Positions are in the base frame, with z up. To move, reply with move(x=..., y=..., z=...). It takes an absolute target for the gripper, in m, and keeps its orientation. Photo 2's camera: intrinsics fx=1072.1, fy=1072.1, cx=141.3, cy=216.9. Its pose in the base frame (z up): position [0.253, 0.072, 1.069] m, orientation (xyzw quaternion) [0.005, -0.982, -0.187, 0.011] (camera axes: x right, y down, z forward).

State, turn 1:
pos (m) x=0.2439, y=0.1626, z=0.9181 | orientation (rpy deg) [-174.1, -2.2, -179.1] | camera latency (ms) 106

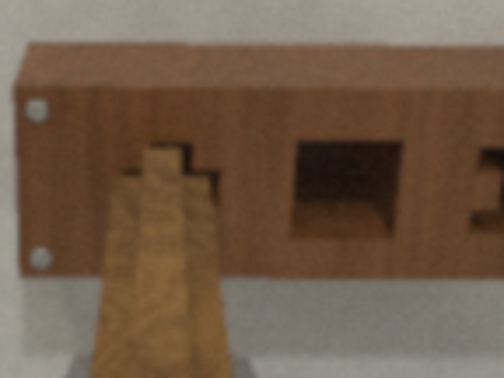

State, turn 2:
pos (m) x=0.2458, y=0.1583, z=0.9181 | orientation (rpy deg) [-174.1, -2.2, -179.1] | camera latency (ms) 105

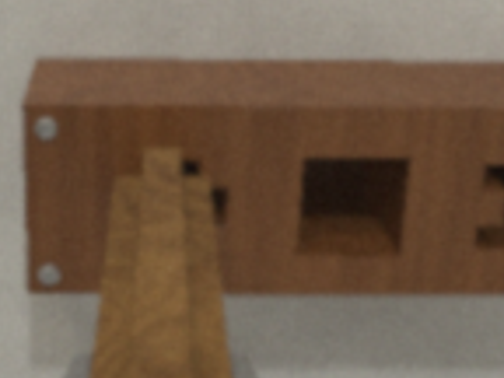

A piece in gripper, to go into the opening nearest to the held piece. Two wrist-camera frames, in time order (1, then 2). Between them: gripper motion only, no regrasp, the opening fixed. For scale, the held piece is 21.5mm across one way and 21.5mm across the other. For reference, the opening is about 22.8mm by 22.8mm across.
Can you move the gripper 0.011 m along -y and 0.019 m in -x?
move(x=0.2268, y=0.1473, z=0.9181)

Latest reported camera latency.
105 ms

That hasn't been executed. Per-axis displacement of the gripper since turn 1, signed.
x=0.0019, y=-0.0043, z=0.0000
